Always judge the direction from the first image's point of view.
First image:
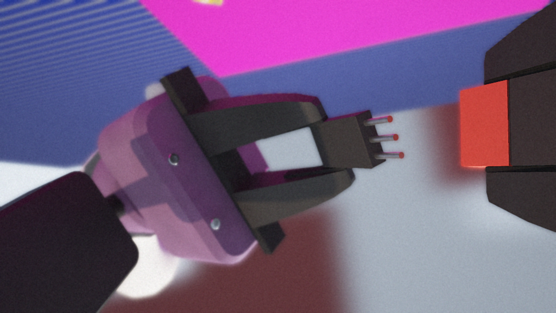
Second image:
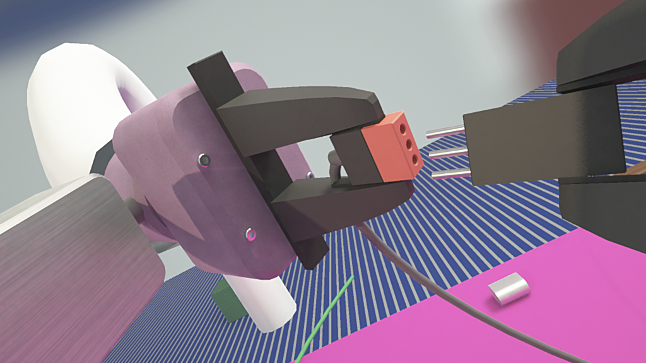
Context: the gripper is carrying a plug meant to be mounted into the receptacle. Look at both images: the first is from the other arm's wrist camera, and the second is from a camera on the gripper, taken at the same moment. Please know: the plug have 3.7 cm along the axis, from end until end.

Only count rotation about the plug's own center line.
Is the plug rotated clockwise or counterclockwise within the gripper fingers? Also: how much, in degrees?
clockwise, 10°
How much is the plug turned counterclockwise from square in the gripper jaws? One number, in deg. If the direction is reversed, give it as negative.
-10
